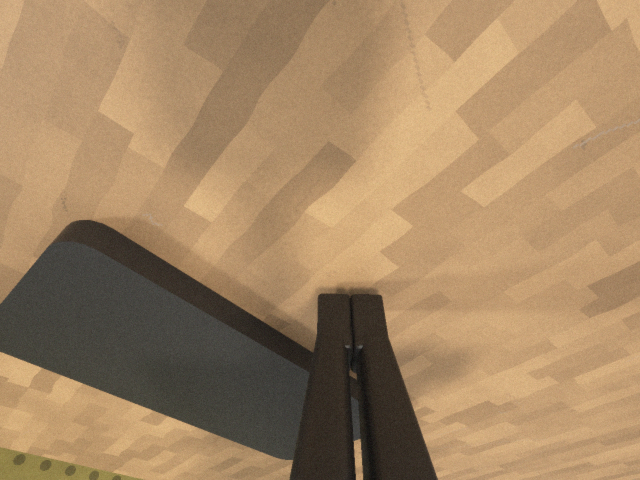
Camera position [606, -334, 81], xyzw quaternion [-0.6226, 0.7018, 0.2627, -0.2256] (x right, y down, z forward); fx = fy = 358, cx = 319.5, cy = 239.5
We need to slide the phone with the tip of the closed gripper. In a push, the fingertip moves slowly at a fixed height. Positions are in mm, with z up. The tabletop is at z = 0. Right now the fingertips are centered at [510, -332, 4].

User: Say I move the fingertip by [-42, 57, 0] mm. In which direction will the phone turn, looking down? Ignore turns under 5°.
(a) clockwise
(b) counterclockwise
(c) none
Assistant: c

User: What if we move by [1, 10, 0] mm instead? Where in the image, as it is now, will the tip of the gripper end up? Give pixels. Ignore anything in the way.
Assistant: [318, 307]

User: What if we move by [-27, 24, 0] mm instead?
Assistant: [292, 354]
